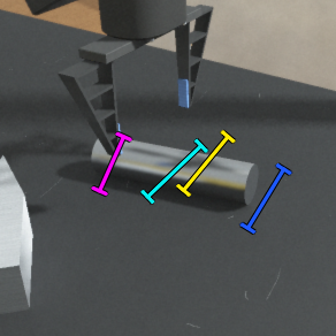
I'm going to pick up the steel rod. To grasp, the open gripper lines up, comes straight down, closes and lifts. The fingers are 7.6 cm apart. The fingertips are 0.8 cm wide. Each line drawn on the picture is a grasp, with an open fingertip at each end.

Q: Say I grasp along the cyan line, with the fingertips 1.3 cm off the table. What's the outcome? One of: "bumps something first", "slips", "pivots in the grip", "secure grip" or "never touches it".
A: secure grip
